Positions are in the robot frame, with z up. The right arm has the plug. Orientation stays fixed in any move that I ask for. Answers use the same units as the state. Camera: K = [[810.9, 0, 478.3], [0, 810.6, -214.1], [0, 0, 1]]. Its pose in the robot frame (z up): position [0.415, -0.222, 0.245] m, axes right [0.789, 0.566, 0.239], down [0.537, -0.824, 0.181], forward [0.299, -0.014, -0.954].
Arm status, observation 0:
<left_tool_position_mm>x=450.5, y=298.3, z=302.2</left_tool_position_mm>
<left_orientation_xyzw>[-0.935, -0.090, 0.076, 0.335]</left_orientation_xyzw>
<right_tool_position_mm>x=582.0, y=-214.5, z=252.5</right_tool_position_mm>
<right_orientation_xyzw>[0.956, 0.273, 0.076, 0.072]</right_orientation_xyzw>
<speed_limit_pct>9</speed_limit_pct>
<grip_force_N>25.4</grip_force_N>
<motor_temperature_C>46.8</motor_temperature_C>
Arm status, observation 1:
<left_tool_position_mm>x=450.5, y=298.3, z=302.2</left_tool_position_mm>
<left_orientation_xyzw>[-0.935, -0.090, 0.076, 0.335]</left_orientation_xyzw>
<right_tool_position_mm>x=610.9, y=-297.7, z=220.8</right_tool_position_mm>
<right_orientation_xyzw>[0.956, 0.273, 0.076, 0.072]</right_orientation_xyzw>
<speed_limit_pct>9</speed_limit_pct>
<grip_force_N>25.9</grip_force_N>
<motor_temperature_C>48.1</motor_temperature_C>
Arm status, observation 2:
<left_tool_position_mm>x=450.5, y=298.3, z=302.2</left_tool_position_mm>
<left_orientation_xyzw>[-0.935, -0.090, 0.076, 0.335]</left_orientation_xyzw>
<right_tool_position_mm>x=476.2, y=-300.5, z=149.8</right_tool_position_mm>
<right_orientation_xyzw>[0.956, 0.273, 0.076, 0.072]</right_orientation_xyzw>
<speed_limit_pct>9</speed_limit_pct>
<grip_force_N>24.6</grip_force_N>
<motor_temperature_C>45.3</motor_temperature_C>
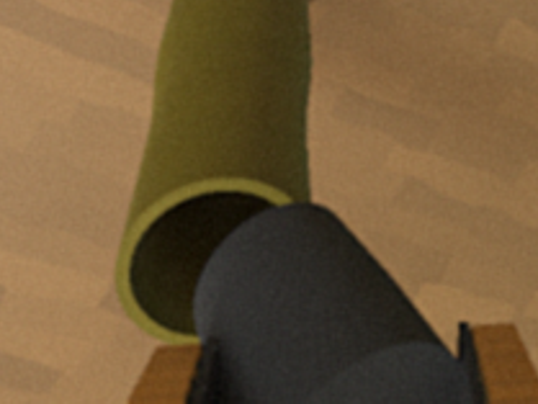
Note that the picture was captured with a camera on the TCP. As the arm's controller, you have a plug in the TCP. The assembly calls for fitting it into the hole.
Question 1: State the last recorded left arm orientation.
[-0.935, -0.090, 0.076, 0.335]

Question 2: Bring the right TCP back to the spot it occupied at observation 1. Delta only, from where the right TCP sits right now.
x=134.7, y=2.8, z=71.0

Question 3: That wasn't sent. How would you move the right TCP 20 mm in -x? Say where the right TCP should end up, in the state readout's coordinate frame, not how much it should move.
x=456.2, y=-300.5, z=149.8

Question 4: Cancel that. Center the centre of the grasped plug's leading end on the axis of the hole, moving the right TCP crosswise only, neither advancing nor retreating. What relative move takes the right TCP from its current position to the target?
x=-3.8, y=-11.9, z=0.0
